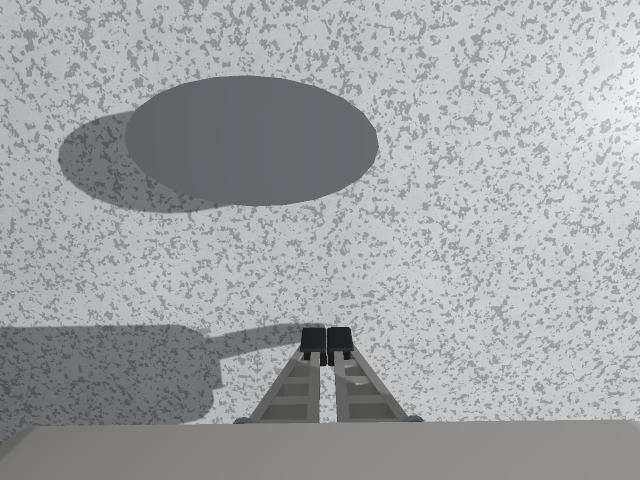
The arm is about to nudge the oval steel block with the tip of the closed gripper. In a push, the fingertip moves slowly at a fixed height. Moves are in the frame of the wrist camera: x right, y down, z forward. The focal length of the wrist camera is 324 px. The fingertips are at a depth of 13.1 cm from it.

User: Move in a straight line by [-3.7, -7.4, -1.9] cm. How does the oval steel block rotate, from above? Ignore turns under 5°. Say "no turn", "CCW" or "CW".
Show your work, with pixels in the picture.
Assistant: The push goes from [326, 335] to [219, 138].
In the picture, it goes mostly up.
The center of mass is at [259, 145]. Projected to the push's height, it's at [263, 146].
The push's line passes left of the center of mass.
Pushing up, left of the center of mass, turns it clockwise.
Answer: CW

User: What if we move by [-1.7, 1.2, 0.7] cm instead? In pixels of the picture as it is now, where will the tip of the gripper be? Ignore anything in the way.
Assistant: [286, 357]
